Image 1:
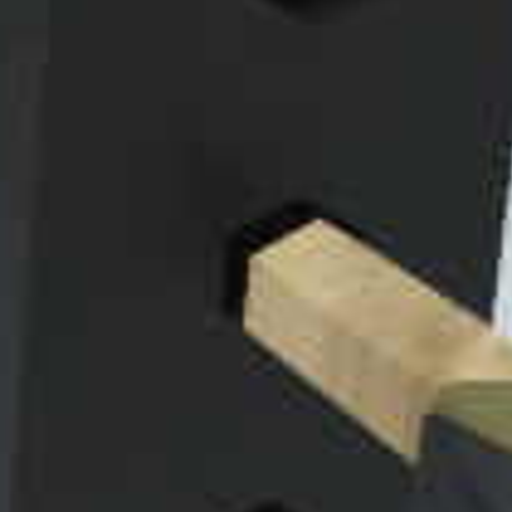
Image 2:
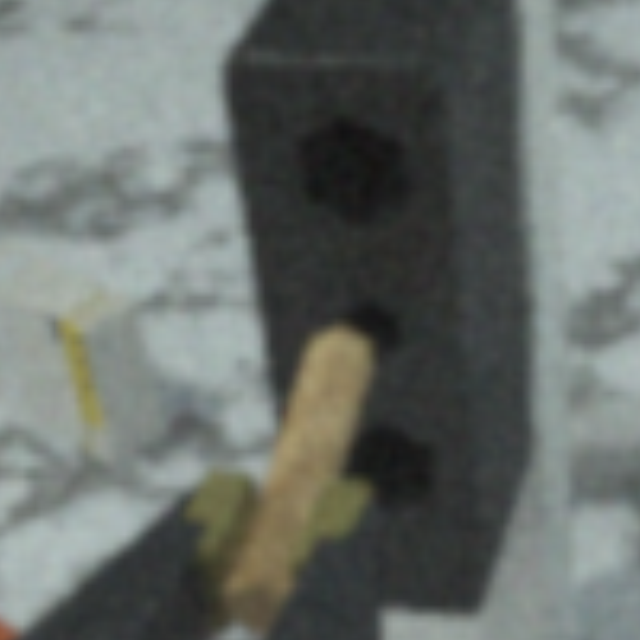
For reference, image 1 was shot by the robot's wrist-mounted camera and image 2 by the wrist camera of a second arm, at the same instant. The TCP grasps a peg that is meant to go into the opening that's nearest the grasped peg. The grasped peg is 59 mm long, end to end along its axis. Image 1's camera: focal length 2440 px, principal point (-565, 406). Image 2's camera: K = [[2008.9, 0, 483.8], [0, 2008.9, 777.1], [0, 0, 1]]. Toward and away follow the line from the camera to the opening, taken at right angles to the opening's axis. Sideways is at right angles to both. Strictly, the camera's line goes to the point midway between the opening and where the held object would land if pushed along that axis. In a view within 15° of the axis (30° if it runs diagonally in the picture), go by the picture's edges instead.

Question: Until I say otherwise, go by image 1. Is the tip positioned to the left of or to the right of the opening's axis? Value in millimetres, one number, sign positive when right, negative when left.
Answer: -2.2

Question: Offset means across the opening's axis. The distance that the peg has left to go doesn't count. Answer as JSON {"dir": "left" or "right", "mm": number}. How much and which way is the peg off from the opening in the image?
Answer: {"dir": "left", "mm": 2.2}

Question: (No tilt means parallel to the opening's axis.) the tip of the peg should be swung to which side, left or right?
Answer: right

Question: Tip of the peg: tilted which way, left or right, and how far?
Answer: 4.3° to the left

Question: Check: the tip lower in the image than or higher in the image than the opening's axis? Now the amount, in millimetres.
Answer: 1.6 mm higher

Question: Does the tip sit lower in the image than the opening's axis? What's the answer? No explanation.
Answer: no
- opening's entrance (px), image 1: (292, 272)
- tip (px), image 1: (310, 290)
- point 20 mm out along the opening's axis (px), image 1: (397, 363)
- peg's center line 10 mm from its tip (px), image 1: (375, 337)
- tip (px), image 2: (341, 355)
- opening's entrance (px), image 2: (371, 330)
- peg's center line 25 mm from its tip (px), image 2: (309, 453)
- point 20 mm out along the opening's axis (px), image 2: (338, 404)
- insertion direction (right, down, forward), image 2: [0.21, -0.71, 0.68]
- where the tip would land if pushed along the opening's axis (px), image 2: (357, 320)
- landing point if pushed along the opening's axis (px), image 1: (264, 251)
